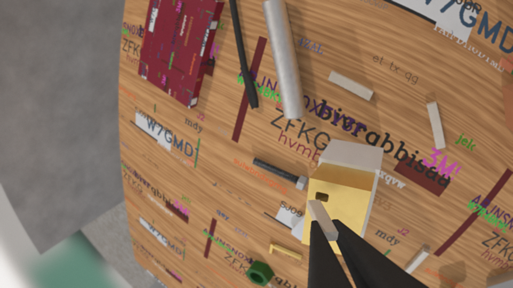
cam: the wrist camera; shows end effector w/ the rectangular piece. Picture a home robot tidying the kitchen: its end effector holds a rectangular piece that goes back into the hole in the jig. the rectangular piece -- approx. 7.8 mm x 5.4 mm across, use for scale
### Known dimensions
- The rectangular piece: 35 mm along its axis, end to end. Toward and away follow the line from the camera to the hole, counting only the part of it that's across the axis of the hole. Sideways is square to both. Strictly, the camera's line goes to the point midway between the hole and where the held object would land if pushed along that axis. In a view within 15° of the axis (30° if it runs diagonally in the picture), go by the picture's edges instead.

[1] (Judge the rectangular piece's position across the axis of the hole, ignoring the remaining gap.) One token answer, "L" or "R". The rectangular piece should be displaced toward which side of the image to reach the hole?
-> R
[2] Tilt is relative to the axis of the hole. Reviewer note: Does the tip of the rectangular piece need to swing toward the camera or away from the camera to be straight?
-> The tip needs to swing 18° toward the camera.
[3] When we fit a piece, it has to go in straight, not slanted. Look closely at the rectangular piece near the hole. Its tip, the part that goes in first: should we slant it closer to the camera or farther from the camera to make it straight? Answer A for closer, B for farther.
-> A
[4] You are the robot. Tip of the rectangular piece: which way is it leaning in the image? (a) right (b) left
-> b
